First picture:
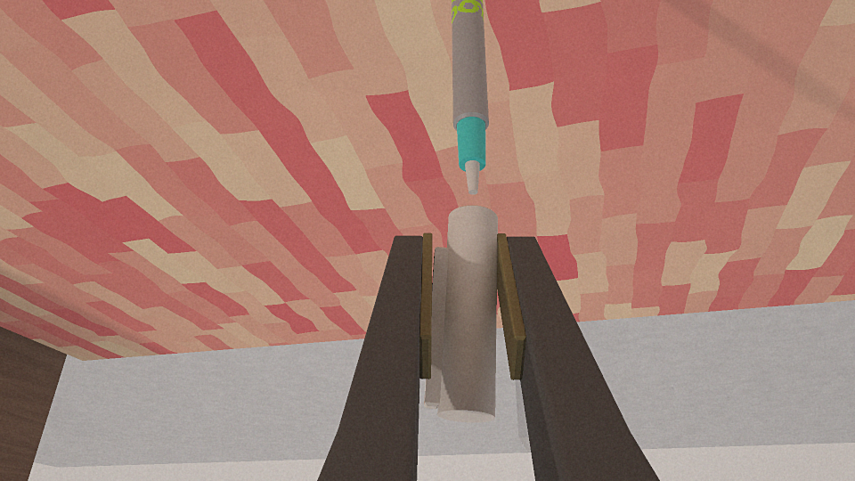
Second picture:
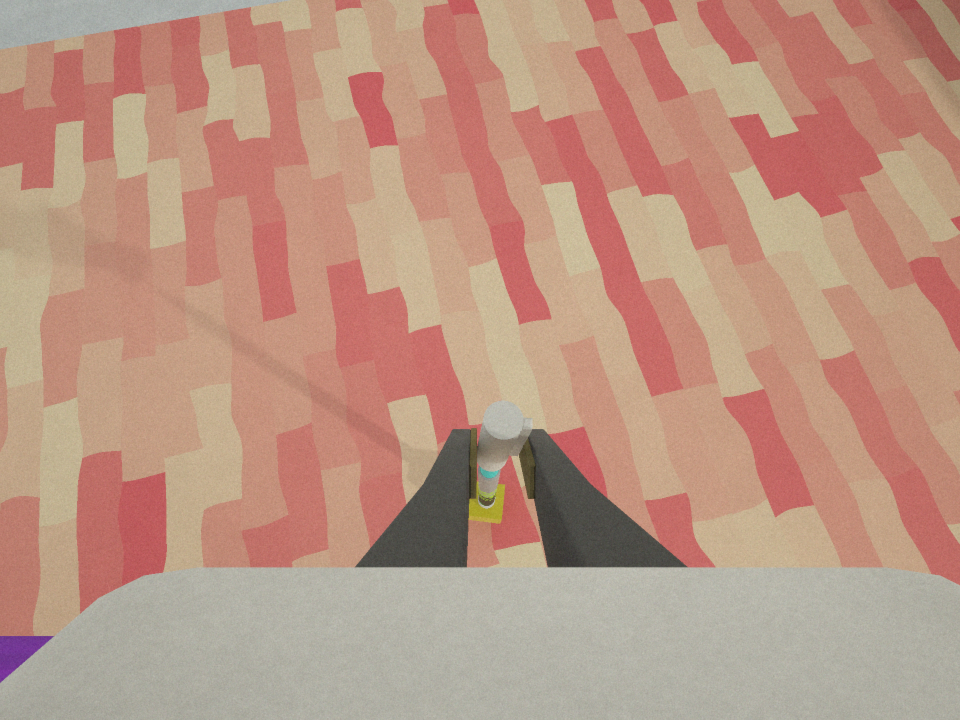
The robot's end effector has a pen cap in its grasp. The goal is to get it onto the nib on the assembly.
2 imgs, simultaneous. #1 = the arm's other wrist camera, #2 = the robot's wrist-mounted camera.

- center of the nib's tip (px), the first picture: (473, 192)
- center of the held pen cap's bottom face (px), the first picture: (473, 216)
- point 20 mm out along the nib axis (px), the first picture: (476, 284)
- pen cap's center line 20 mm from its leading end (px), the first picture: (469, 314)
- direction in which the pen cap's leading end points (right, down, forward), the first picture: [0.07, -0.88, 0.47]
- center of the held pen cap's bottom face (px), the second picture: (491, 455)
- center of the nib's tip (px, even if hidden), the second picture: (490, 459)
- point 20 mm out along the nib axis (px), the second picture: (491, 445)
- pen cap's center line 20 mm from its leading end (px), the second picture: (497, 438)
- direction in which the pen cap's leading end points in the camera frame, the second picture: [-0.06, 0.38, 0.92]
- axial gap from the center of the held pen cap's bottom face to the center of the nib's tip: 5.8 mm
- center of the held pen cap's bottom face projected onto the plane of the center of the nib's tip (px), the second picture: (491, 459)
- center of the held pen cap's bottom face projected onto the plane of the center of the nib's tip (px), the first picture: (472, 191)
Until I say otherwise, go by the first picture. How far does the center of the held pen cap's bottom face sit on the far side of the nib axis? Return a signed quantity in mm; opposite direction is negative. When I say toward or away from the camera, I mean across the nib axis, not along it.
-0.1
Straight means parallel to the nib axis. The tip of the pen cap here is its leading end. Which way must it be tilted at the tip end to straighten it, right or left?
left
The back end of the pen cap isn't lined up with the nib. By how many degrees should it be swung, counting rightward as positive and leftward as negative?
+3°
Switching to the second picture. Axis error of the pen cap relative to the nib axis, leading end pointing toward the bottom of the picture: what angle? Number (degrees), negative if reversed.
1
